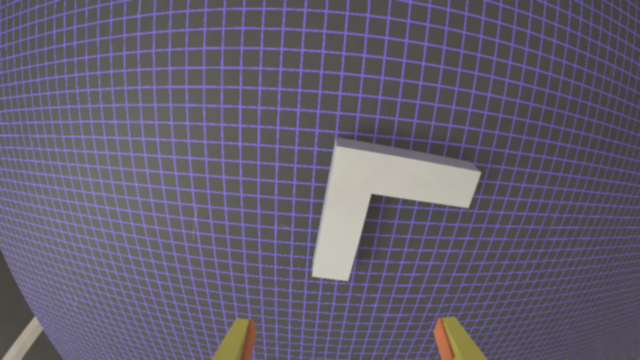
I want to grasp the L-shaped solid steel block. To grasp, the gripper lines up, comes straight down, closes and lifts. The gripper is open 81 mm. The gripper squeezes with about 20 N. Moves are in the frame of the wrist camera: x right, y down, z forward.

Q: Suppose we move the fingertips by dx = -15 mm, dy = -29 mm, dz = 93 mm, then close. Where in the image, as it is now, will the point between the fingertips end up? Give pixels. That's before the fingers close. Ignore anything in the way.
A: (315, 231)

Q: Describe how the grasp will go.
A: It swings in the fingers, since they grip too far from its center of mass.
